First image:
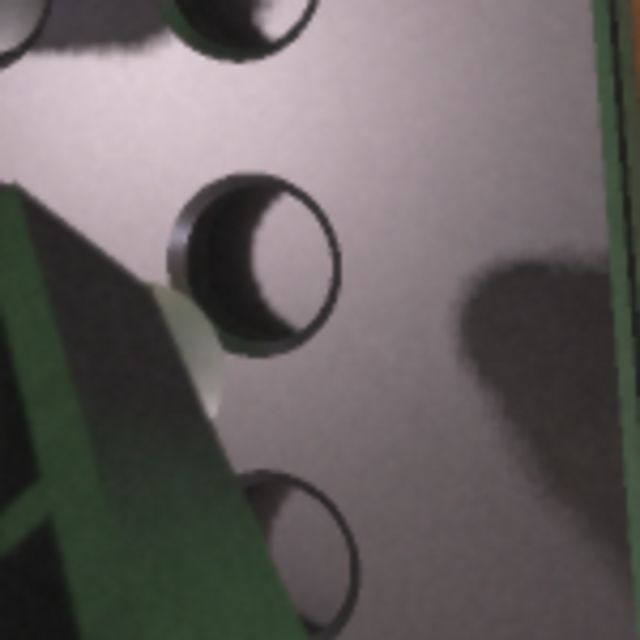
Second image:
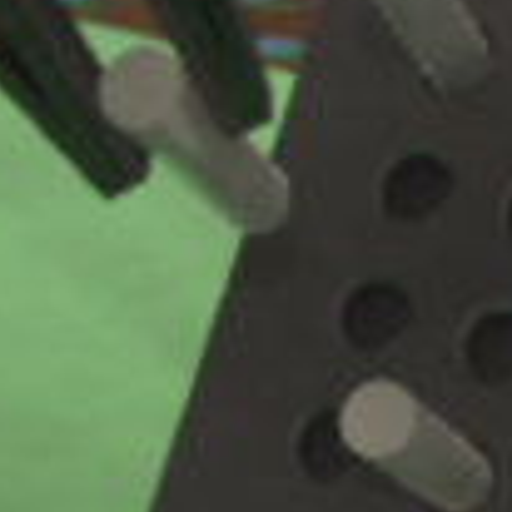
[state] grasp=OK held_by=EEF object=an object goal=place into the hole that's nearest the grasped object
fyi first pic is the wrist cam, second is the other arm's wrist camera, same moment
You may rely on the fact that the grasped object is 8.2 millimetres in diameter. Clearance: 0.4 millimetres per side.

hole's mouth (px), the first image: [252, 264]
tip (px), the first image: [185, 359]
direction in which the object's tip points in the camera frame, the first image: [0.48, 0.10, 0.87]
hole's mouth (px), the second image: [371, 313]
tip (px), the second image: [269, 212]
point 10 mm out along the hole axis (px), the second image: [342, 286]
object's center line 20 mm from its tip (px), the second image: [199, 144]
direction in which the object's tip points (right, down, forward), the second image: [0.24, 0.16, 0.96]
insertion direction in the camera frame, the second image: [0.28, 0.19, 0.94]
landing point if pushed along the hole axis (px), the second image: [346, 283]
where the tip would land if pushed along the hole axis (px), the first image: [330, 314]
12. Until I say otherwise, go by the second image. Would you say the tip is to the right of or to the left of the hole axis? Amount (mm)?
3.4 mm left
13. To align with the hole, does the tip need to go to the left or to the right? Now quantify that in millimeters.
3.4 mm right
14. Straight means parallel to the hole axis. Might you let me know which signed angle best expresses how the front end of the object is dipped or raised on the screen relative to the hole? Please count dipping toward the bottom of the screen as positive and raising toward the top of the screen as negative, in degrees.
-2°
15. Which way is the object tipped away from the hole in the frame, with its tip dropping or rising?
rising
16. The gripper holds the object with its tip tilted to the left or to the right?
The tip is tilted to the left.
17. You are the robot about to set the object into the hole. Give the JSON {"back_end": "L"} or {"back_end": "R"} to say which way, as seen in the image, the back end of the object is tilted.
{"back_end": "R"}
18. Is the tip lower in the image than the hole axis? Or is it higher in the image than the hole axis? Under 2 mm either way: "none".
higher
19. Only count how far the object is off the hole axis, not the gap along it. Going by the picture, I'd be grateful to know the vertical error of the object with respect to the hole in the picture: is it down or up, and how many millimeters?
Up, 4.1 mm
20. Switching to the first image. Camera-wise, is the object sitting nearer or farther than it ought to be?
nearer
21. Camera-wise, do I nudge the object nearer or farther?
farther
